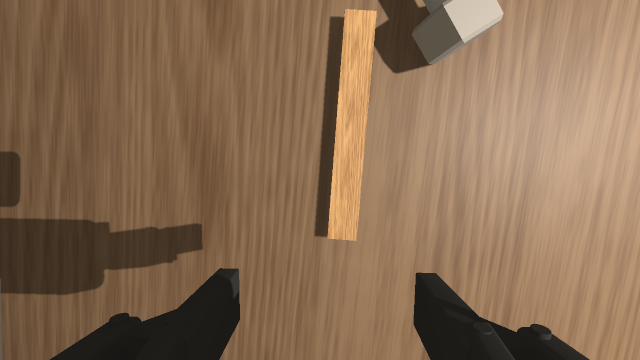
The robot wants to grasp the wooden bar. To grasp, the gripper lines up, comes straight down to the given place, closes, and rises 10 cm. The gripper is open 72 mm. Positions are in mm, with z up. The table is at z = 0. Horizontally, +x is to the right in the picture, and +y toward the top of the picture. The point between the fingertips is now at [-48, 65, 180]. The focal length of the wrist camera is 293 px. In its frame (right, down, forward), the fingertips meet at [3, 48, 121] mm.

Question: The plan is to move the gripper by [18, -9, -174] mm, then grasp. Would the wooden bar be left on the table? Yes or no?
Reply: Yes

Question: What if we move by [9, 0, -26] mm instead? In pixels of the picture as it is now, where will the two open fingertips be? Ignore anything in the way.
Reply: [273, 269] and [418, 272]

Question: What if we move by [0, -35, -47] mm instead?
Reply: [265, 311] and [388, 314]
